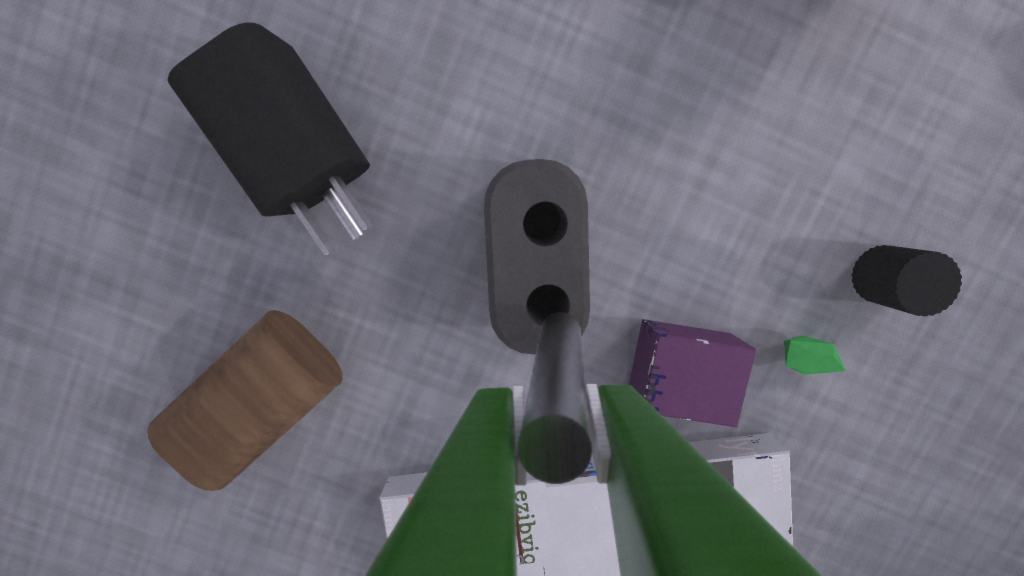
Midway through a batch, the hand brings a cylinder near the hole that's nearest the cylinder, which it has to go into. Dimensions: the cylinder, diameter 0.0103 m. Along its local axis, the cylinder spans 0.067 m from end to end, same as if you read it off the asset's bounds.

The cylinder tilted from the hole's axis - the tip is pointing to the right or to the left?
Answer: right
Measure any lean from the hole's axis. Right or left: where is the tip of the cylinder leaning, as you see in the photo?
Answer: right
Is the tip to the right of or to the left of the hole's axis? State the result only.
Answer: right
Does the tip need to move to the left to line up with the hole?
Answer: yes
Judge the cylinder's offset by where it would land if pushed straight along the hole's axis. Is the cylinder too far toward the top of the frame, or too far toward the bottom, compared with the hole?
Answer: Too far toward the bottom
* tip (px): (560, 331)
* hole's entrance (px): (548, 305)
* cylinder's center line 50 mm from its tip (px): (556, 403)
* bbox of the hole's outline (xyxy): [526, 284, 569, 327]
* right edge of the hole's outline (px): (569, 305)
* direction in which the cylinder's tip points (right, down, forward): [0.10, -0.16, 0.98]
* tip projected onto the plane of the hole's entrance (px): (558, 325)
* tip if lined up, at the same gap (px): (550, 311)
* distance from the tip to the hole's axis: 6 mm
